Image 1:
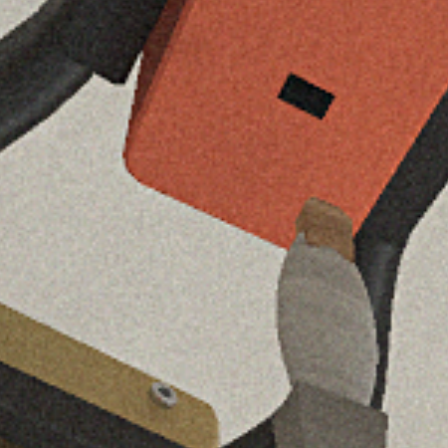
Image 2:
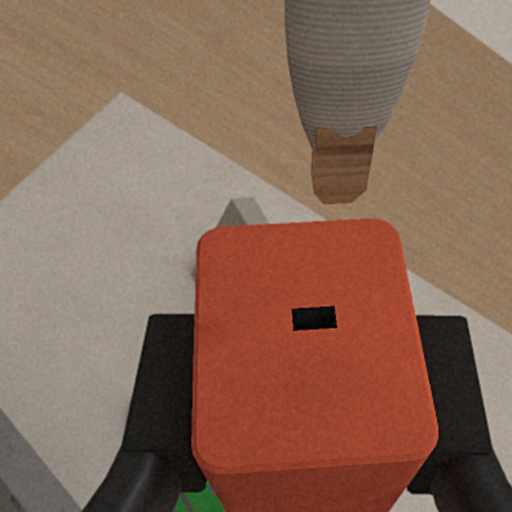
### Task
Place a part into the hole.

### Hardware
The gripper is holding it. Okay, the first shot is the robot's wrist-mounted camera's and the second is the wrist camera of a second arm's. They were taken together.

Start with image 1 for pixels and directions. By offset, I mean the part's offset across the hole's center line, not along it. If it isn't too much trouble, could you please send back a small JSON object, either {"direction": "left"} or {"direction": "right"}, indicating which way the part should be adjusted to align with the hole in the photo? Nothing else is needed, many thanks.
{"direction": "left"}

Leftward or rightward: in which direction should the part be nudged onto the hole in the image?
Leftward

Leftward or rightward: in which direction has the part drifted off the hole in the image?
Rightward

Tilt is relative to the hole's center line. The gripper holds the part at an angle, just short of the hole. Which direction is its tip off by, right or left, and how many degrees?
Left, 2 degrees

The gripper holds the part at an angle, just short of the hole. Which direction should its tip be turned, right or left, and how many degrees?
Right, 2 degrees

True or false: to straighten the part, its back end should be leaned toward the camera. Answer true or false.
false

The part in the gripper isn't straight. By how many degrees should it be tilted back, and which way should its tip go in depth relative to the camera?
2°, tip toward the camera
